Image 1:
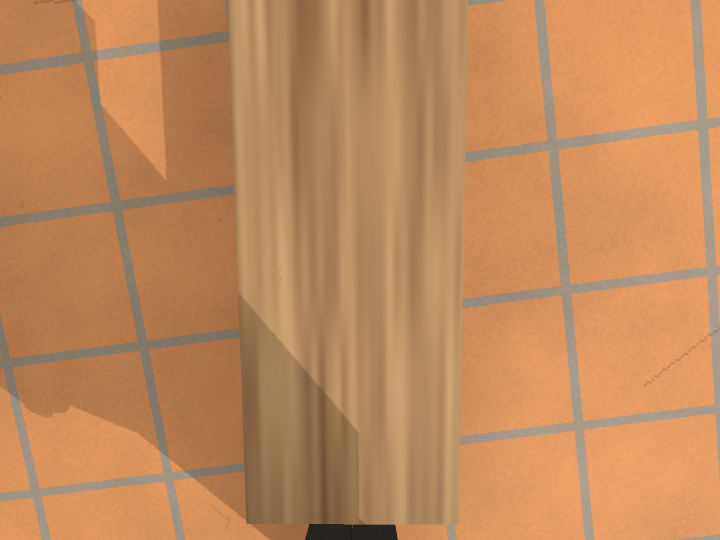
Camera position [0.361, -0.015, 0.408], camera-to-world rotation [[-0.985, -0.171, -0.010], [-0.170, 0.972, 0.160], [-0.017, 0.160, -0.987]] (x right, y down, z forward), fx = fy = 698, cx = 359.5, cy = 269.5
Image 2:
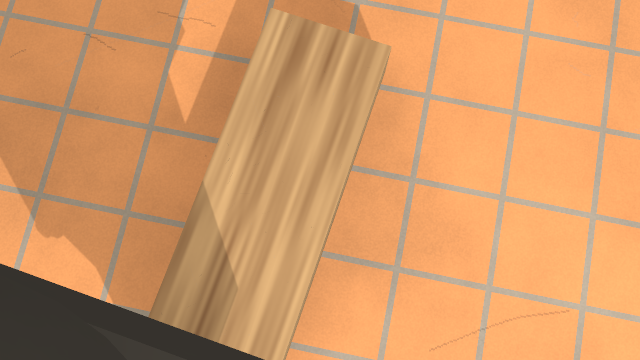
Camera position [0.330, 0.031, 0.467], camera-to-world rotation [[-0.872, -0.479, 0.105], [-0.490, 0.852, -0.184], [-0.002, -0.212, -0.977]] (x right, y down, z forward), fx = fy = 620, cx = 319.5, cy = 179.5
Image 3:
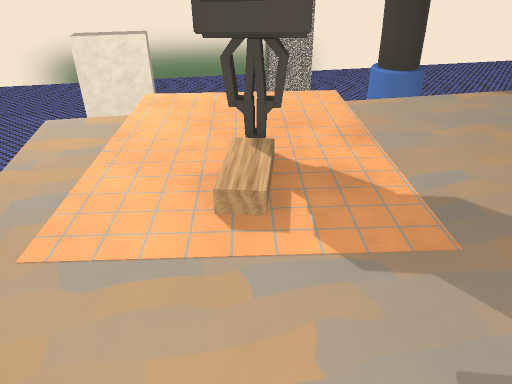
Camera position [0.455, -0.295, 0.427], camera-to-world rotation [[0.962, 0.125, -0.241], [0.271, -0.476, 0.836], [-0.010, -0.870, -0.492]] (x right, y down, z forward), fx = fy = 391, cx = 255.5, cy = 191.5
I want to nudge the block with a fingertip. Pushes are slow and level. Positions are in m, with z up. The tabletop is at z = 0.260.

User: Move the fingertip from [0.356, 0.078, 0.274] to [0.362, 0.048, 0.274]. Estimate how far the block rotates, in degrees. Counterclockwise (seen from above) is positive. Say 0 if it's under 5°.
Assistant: 0
